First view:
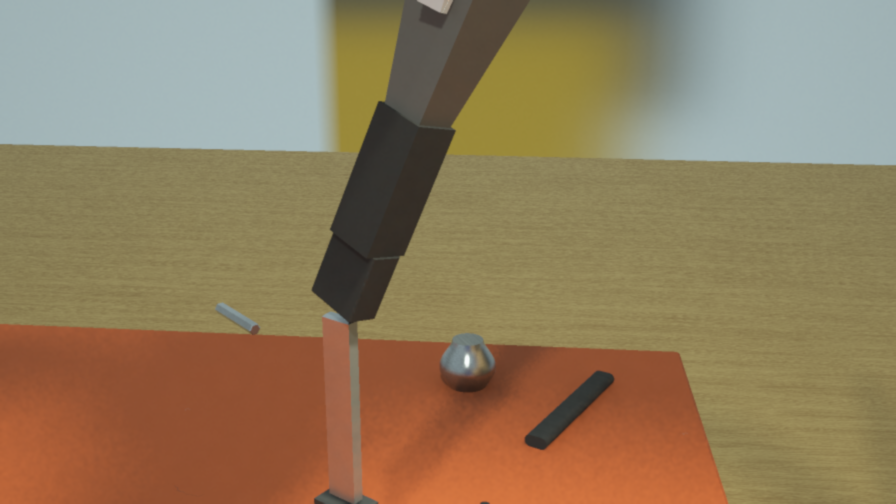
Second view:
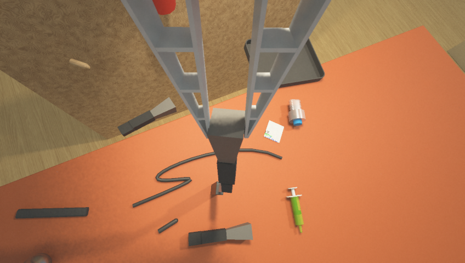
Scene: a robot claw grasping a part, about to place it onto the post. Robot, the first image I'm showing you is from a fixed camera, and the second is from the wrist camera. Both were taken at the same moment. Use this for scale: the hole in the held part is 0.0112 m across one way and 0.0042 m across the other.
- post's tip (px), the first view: (339, 315)
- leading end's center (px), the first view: (342, 304)
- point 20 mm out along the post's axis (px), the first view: (337, 253)
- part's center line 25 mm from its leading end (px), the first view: (371, 232)
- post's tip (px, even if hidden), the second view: (227, 186)
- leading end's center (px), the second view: (227, 184)
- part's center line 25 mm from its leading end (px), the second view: (227, 174)
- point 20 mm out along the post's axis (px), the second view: (230, 185)
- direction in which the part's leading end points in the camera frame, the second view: [-0.02, 0.62, 0.79]
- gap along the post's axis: 4 mm
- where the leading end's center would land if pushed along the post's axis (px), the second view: (227, 184)
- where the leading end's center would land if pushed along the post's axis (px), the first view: (343, 317)
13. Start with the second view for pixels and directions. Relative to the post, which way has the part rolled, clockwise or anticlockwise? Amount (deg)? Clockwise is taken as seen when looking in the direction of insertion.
4° clockwise
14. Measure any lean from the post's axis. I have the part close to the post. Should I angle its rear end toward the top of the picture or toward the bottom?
Bottom
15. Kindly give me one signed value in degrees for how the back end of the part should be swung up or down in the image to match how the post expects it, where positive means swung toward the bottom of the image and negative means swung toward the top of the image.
+20°
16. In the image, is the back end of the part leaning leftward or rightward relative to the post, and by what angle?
Leftward, 9°
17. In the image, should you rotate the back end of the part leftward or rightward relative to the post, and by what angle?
Rightward, 9°
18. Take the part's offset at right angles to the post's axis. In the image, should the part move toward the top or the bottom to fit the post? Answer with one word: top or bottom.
bottom
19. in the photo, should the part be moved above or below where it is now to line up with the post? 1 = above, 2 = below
2
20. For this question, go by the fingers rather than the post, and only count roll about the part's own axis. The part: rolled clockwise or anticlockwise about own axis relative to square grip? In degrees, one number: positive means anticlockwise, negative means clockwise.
-8
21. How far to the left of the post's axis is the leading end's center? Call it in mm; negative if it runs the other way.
0
